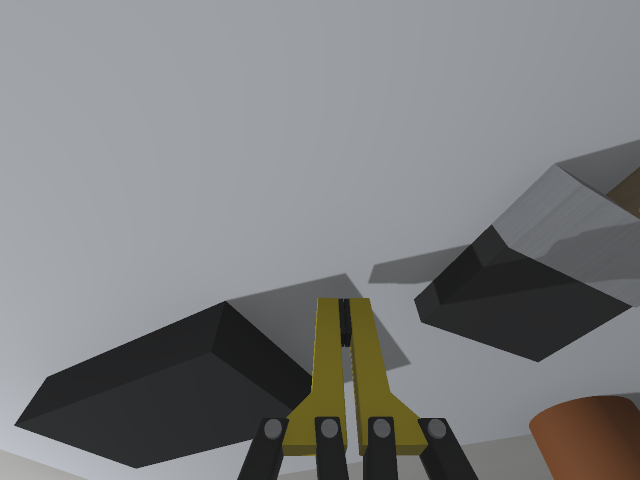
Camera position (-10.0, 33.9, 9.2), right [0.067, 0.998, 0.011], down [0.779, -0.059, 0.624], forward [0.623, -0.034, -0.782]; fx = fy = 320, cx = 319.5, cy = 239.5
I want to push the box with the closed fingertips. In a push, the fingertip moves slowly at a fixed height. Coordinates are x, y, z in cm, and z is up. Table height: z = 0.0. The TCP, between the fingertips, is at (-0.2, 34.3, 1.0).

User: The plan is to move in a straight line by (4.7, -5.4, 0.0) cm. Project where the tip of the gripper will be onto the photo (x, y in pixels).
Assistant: (233, 374)

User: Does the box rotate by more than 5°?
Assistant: No.

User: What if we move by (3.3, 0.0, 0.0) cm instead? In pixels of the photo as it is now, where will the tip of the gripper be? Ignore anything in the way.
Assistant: (344, 352)
